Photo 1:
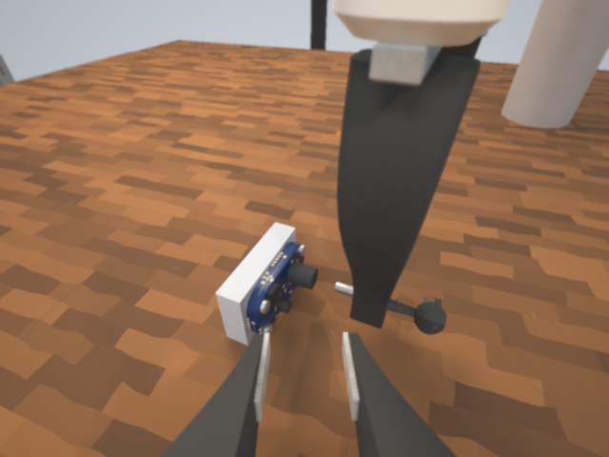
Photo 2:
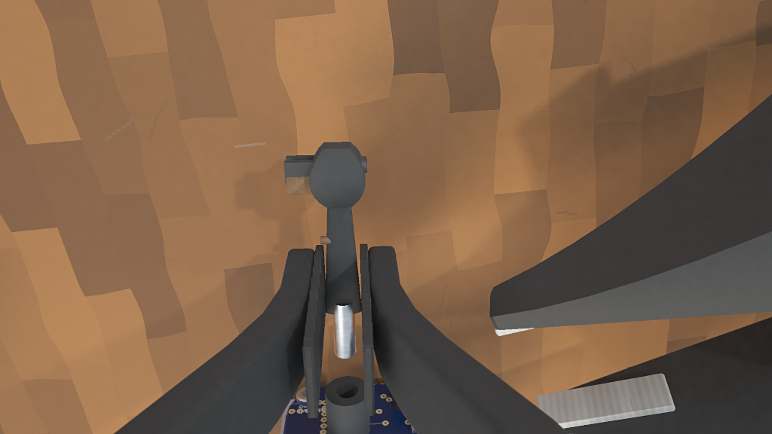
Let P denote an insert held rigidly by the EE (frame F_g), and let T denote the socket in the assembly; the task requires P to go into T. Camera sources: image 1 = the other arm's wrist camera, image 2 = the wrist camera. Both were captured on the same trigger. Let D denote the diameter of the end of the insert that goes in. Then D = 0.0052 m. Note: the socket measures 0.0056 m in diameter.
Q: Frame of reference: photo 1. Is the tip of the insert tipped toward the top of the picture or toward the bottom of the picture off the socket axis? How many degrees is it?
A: Up, 0.2°

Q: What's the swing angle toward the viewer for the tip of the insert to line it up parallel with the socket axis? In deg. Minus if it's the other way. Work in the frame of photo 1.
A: -0.2

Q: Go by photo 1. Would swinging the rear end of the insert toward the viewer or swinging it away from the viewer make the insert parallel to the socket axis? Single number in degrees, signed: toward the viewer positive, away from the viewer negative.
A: +0.2

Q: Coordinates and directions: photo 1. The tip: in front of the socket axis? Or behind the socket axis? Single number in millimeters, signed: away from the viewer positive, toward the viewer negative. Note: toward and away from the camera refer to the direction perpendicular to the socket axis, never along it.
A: 0
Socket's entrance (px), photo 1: (314, 279)
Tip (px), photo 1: (336, 286)
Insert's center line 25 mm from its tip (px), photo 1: (385, 303)
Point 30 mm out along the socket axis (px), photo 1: (371, 298)
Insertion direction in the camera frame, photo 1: [-0.91, -0.26, 0.31]
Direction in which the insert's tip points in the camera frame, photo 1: [-0.91, -0.26, 0.31]
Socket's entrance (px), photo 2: (347, 390)
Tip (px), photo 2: (345, 352)
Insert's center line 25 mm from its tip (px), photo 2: (341, 261)
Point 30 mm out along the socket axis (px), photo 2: (342, 287)
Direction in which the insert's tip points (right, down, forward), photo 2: [0.01, 0.92, 0.40]
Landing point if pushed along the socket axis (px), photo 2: (346, 390)
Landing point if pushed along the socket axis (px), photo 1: (314, 279)
